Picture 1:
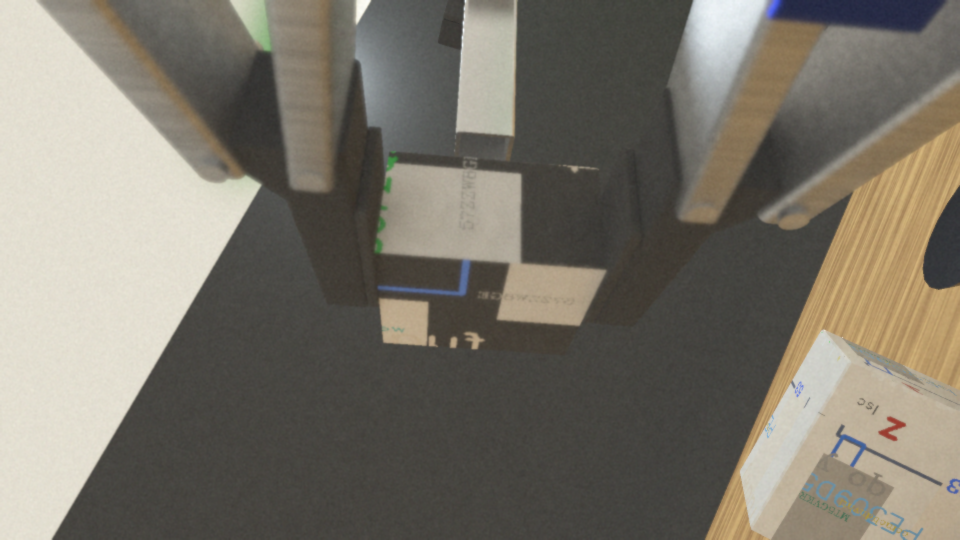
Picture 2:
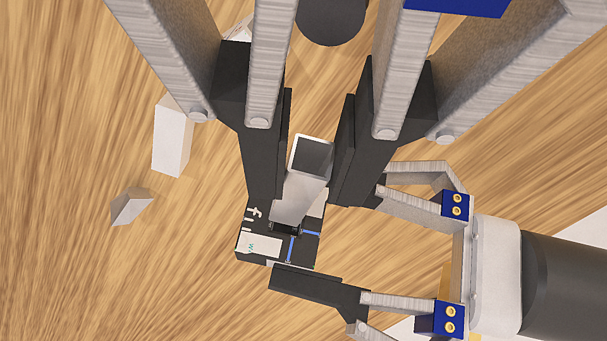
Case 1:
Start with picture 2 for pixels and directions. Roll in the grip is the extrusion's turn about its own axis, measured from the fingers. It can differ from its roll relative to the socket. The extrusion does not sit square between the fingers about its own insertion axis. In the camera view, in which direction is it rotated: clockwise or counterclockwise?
Clockwise
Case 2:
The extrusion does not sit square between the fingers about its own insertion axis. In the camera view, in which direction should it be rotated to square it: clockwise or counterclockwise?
Counterclockwise
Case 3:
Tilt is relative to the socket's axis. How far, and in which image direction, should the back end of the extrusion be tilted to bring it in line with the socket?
5° to the left
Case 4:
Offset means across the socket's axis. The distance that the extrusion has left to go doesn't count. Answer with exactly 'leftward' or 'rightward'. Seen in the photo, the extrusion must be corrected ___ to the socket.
rightward
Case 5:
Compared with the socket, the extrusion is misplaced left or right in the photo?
Left
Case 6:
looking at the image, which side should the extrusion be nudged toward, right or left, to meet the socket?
right
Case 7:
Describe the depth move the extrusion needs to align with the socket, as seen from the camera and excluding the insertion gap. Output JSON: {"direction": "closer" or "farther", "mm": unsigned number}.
{"direction": "farther", "mm": 0.9}
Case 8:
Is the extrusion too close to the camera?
Yes.
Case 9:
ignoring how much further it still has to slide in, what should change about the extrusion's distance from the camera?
make it farther
